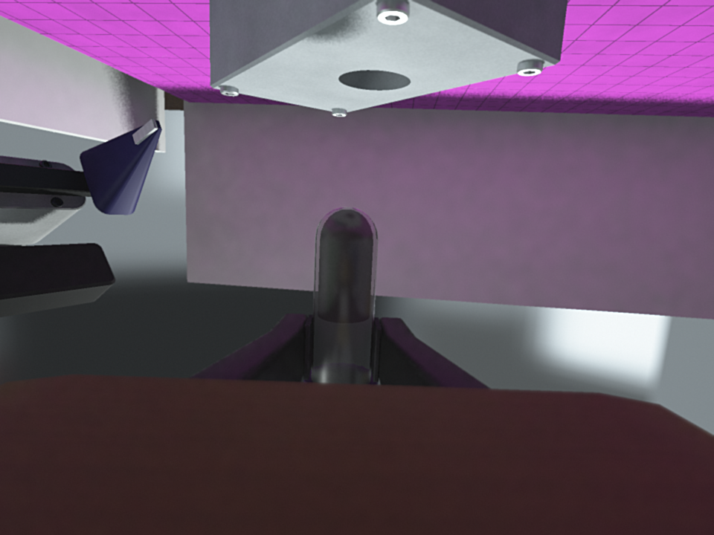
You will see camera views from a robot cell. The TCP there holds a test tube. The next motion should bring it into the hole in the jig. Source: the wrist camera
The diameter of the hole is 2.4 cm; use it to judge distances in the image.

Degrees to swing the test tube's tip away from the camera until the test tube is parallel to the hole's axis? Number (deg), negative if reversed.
0

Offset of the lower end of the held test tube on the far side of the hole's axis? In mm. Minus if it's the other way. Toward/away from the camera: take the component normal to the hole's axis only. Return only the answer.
1

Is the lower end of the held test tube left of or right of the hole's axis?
Left

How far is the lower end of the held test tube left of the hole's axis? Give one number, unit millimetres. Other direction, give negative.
7

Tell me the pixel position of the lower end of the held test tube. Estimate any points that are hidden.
[347, 207]

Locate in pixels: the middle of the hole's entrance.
[374, 81]

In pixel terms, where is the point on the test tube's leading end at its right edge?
[354, 207]

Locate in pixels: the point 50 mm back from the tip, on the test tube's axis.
[342, 343]

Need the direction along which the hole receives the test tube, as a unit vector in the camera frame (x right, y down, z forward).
[0.05, -0.98, -0.17]

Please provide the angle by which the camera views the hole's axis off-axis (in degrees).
75 degrees

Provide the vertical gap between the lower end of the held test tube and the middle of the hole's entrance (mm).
42 mm

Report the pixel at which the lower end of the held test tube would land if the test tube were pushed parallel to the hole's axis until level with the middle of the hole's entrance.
[353, 80]

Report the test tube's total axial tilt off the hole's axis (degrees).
0 degrees
